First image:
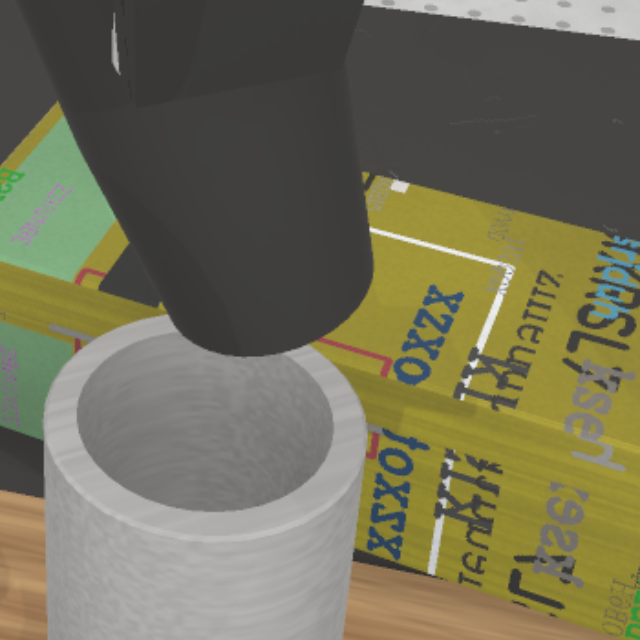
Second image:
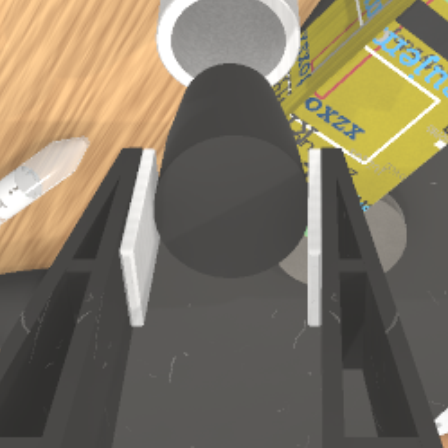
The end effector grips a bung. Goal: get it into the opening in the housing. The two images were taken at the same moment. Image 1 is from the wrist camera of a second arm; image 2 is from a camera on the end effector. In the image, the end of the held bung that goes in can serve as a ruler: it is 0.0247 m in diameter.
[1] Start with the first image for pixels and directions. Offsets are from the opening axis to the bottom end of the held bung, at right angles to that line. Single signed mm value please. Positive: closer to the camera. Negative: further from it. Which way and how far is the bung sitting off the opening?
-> -2.4
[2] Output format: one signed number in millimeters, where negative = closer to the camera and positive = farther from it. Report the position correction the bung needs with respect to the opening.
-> -2.4
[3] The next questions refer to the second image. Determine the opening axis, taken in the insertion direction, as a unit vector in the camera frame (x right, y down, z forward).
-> [-0.06, -0.55, 0.83]
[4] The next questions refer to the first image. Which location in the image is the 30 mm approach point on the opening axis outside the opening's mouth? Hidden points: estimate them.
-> (216, 170)
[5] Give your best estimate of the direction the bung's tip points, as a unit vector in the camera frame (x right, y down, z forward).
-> [0.31, 0.78, 0.55]
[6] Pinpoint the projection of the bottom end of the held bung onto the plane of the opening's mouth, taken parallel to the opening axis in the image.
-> (258, 403)
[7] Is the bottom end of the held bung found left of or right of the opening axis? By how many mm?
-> 5.3 mm right
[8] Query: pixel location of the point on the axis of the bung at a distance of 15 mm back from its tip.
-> (229, 159)
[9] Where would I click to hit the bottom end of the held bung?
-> (268, 278)
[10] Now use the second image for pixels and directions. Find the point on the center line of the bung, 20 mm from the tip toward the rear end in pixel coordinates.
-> (230, 147)
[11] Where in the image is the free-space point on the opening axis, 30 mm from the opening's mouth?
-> (226, 129)
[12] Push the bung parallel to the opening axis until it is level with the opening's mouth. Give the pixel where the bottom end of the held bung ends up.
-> (230, 63)
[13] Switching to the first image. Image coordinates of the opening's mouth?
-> (204, 415)
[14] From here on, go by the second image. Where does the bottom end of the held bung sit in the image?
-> (229, 108)
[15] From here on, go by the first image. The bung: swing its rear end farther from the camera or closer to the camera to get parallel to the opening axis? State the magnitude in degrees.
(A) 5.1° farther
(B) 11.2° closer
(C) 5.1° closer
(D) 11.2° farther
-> A
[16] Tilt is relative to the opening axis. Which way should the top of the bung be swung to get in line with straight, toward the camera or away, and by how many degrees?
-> Away from the camera, 5.1°
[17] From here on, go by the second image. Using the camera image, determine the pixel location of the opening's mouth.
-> (228, 42)
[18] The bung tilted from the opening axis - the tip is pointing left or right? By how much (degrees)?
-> 1.1° left
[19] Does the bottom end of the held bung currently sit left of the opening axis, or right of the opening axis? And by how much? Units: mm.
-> 0.4 mm right
